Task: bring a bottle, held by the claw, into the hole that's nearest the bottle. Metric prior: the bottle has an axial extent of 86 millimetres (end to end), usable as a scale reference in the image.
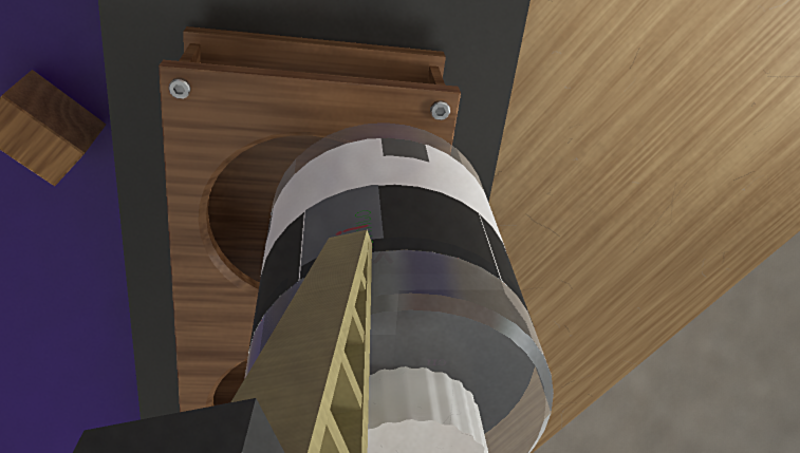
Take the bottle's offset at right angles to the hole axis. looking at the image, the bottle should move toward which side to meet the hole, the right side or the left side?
the left side
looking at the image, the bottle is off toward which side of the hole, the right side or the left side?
the right side
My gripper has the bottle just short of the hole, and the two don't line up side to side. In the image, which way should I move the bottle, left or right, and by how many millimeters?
Left, 22.3 mm
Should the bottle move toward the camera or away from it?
away
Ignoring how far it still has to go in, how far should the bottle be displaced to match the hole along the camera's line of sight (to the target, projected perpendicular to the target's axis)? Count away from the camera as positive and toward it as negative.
+15.7 mm
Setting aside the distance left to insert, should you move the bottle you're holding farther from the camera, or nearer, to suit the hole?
Farther
